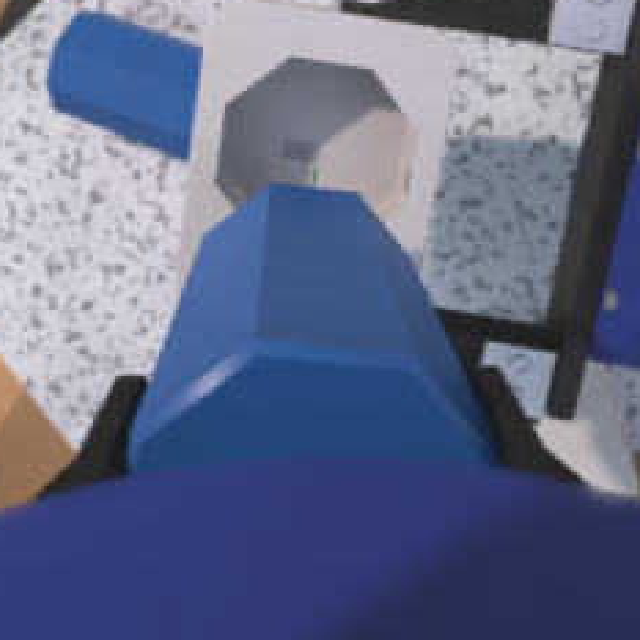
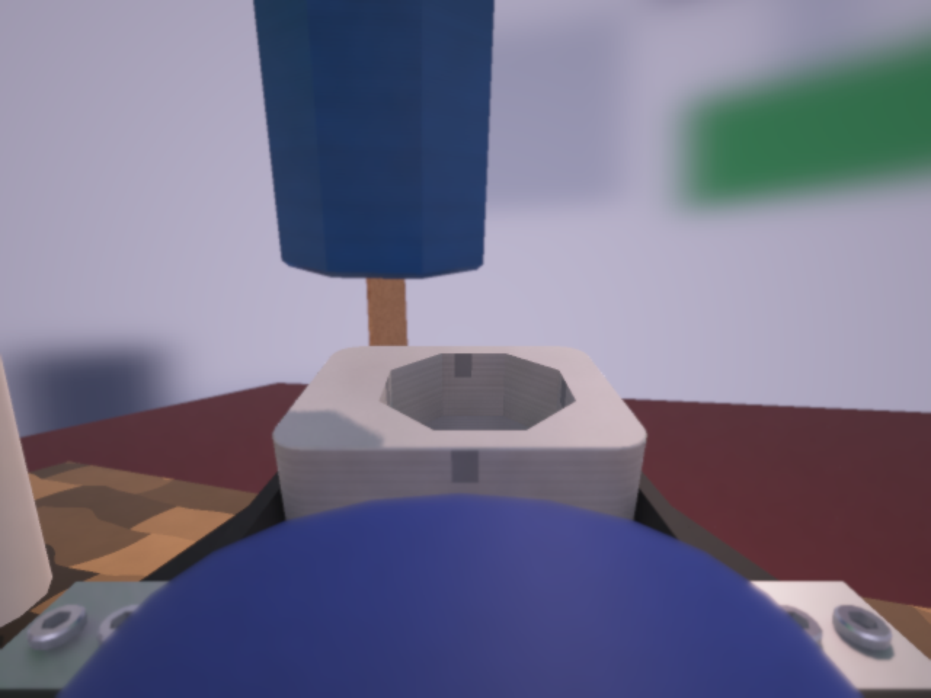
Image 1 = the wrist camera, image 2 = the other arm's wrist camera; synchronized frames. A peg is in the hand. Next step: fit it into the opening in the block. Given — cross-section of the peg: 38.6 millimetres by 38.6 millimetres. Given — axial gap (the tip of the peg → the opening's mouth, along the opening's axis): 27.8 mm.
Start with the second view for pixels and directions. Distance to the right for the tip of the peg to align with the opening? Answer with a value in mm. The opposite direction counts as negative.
19
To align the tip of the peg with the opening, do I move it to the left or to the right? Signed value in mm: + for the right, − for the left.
19
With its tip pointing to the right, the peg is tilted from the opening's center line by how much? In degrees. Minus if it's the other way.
-1.4
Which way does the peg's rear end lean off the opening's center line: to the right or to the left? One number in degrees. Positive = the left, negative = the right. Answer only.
-1.4
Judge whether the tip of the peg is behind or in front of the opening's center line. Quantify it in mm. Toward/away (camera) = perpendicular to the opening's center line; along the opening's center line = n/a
Behind, 1 mm
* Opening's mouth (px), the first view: [316, 158]
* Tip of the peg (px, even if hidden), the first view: [302, 286]
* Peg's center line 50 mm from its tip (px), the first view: [307, 415]
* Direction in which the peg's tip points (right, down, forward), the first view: [-0.01, -0.16, 0.99]
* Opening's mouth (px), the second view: [476, 384]
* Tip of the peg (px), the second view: [388, 262]
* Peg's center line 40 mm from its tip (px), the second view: [381, 37]
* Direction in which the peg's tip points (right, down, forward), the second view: [-0.02, 0.94, 0.34]
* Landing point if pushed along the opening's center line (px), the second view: [394, 383]
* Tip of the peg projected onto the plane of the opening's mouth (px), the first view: [301, 240]
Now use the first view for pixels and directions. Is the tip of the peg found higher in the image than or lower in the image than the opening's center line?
Lower
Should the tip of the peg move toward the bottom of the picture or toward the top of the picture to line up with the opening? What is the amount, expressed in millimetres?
Up, 18 mm
